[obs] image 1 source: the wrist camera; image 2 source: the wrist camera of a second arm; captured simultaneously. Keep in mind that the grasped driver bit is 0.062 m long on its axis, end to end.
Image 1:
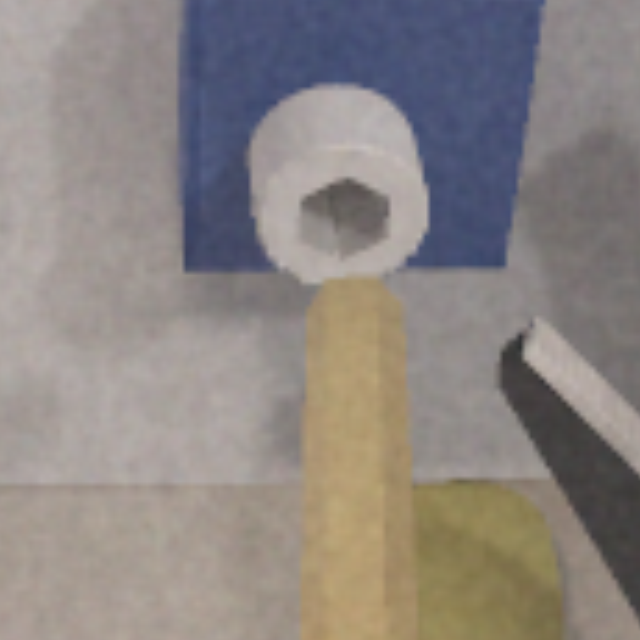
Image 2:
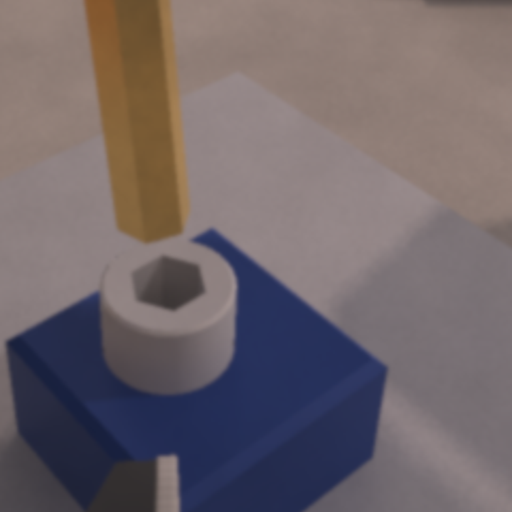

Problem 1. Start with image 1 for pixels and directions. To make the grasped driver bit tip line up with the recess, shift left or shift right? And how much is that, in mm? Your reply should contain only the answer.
0.4 mm right
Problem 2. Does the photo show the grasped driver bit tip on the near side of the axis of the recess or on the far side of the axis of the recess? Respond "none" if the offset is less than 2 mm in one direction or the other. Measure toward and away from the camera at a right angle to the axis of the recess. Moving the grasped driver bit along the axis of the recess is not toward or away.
none
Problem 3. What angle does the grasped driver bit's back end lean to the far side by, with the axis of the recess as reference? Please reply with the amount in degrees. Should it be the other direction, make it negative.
0.6
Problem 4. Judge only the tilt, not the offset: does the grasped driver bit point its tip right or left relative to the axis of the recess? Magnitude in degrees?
5.6° right
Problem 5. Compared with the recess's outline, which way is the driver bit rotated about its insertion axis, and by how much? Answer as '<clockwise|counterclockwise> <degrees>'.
clockwise 20.6
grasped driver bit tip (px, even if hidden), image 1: (354, 305)
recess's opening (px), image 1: (343, 219)
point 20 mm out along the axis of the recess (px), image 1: (372, 381)
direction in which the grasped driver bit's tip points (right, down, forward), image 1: [0.10, -0.66, 0.74]
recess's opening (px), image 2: (168, 282)
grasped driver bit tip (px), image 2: (154, 223)
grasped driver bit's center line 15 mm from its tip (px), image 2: (139, 94)
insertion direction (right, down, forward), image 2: [-0.01, 0.81, 0.58]
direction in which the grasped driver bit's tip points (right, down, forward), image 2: [0.07, 0.84, 0.54]
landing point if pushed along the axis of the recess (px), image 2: (155, 289)
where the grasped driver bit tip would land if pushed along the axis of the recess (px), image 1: (341, 235)
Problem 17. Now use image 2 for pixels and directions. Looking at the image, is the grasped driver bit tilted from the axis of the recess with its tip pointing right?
yes
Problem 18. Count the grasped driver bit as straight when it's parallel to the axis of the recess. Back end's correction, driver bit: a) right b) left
a
